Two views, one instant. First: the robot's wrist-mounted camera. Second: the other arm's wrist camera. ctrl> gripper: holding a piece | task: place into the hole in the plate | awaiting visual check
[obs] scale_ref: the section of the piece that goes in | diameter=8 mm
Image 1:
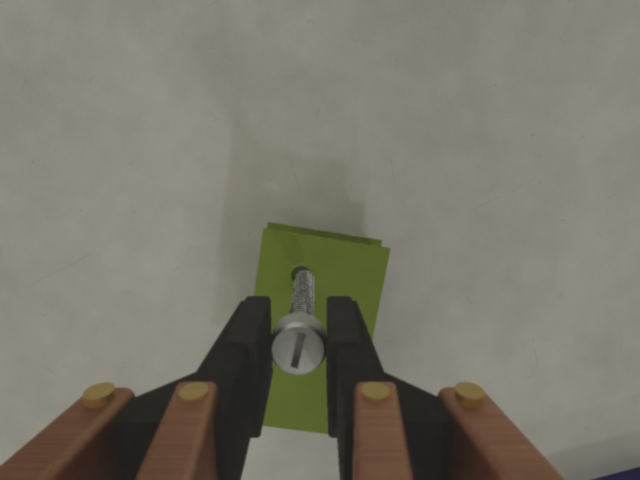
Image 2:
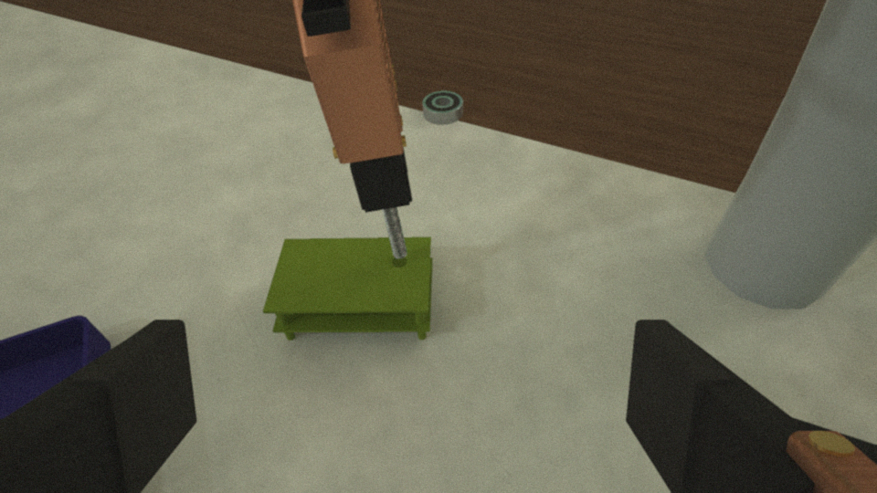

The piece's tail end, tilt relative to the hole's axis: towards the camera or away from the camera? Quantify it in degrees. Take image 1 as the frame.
3° away

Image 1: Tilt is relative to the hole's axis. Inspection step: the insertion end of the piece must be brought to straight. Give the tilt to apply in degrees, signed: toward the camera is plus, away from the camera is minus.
-3°

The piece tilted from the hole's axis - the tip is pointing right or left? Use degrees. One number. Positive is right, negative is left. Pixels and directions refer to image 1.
1

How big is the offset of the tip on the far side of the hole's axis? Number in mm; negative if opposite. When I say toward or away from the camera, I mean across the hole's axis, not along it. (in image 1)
-1.1

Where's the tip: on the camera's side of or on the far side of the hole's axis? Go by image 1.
Camera's side

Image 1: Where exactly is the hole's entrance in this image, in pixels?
(301, 276)

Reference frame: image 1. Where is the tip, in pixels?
(304, 279)

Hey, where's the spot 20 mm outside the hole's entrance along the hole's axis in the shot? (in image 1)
(300, 291)

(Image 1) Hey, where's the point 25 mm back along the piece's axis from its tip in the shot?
(302, 303)

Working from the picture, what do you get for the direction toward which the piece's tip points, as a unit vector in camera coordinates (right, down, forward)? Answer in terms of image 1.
[0.00, -0.24, 0.97]

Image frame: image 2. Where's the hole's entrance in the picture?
(399, 260)

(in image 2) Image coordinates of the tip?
(400, 254)

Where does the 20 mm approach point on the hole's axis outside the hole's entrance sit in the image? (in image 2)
(395, 236)

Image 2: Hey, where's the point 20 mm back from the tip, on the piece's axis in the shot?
(394, 229)

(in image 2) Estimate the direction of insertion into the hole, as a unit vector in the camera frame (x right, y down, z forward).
[0.04, 0.67, 0.74]

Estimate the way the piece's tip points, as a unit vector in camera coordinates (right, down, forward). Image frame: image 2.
[0.10, 0.68, 0.72]

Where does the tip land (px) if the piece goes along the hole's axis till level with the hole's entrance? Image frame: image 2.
(401, 262)

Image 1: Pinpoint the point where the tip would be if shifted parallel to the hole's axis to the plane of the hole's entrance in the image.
(305, 274)
